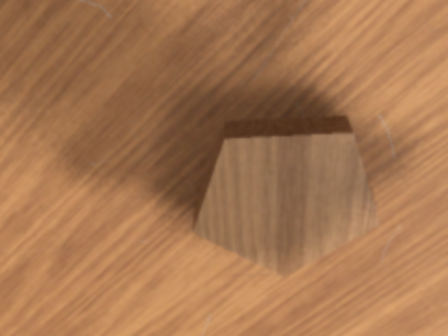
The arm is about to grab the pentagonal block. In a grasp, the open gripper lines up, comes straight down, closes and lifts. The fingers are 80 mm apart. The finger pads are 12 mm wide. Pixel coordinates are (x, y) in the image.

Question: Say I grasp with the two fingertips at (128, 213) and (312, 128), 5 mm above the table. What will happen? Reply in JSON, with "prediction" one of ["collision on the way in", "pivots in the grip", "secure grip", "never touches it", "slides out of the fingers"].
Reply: {"prediction": "collision on the way in"}
